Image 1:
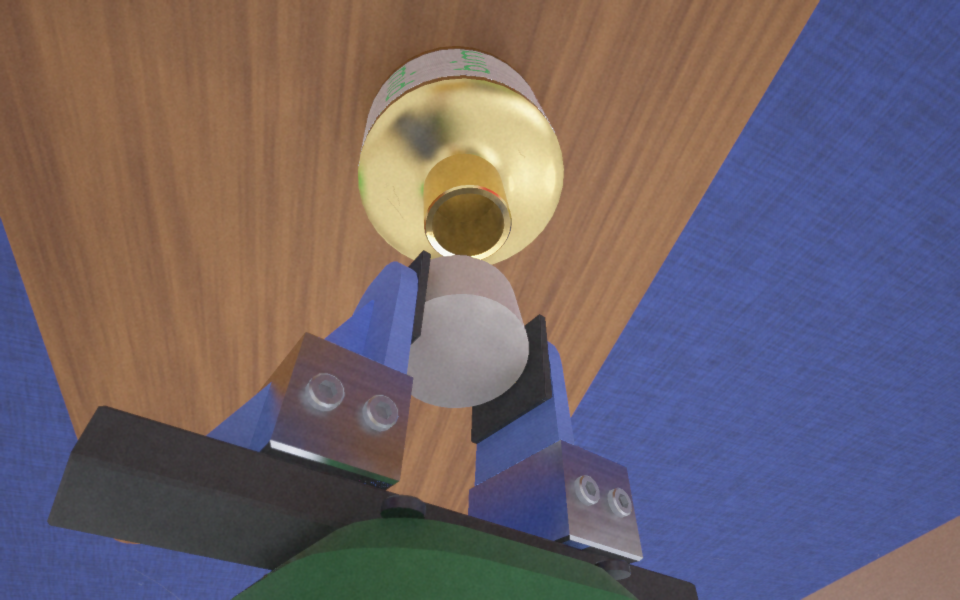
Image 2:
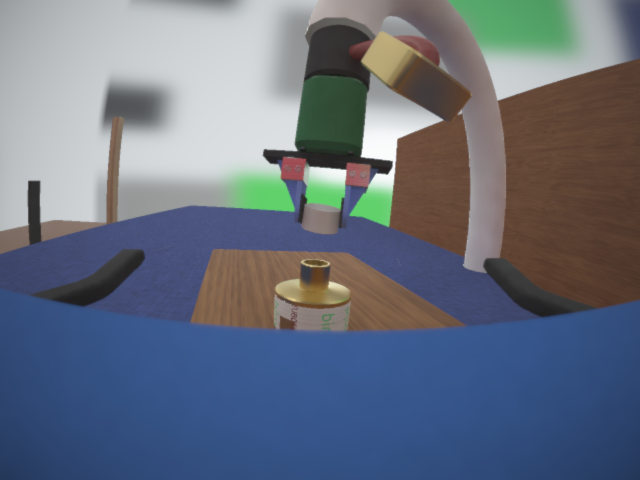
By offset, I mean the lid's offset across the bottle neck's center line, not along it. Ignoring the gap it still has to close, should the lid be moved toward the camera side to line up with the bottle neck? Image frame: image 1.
Yes
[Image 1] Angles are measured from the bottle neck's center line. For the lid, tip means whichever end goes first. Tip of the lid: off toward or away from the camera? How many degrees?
Away, 9°
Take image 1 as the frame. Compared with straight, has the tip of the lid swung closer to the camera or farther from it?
farther
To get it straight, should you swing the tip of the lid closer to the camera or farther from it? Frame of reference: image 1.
closer
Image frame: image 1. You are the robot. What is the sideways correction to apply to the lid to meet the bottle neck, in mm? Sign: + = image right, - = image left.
+5.4 mm
